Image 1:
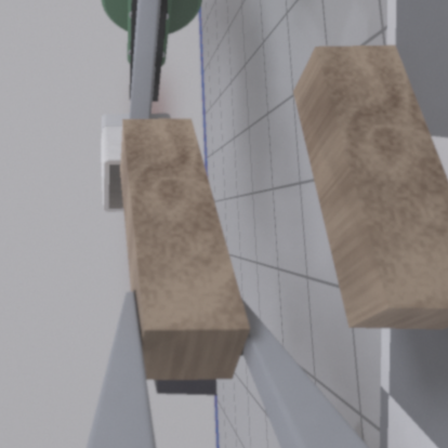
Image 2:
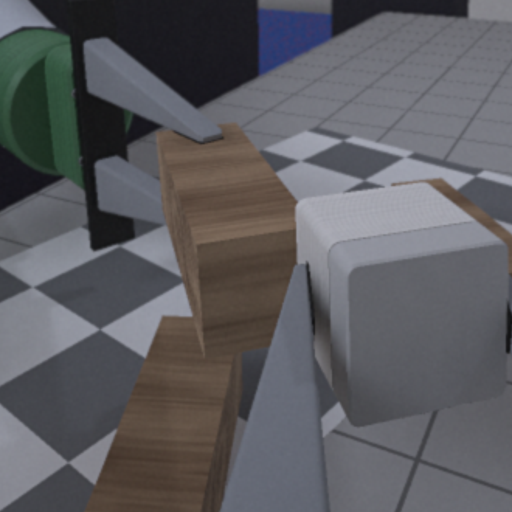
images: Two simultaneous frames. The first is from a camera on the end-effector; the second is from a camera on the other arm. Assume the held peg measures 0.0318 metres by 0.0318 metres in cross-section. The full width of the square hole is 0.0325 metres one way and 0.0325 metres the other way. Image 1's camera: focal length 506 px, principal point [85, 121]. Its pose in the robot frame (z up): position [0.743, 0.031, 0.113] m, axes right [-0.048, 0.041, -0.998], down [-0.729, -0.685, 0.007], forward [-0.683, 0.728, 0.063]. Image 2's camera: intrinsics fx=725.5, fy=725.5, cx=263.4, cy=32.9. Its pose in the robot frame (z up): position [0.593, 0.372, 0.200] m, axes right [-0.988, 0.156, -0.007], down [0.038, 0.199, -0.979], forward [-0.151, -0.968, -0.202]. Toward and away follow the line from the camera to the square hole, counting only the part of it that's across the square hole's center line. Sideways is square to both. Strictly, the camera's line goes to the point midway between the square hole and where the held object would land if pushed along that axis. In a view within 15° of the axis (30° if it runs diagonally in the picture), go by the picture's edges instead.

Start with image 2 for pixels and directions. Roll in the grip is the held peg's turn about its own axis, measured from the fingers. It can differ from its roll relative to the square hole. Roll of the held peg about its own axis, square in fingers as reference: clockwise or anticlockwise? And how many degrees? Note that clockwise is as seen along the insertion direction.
0°

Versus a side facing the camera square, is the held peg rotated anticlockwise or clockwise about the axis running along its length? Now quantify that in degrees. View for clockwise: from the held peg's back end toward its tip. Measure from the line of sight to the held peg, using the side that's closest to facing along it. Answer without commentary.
21° anticlockwise

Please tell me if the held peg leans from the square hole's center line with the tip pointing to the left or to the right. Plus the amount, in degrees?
0°

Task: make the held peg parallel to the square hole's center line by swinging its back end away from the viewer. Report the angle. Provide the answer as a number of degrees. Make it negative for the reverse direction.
0
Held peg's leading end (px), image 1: [154, 144]
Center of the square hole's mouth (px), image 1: [140, 187]
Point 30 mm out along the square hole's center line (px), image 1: [145, 233]
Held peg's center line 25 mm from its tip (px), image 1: [160, 181]
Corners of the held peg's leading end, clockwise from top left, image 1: [122, 119], [191, 118], [183, 168], [120, 169]
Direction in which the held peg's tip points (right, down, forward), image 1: [-0.01, -0.62, 0.79]
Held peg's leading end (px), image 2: [260, 292]
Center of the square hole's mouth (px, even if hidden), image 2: [365, 257]
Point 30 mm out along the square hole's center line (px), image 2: [329, 213]
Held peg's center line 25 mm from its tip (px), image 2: [240, 250]
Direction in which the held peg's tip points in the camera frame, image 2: [0.24, 0.14, -0.96]
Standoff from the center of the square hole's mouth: 0.5 mm
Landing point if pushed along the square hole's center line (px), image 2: [261, 292]
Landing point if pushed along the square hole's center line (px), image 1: [154, 144]

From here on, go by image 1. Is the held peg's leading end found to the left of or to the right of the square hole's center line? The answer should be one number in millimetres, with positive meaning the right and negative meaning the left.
9.8

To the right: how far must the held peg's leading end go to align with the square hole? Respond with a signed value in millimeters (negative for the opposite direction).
-9.8
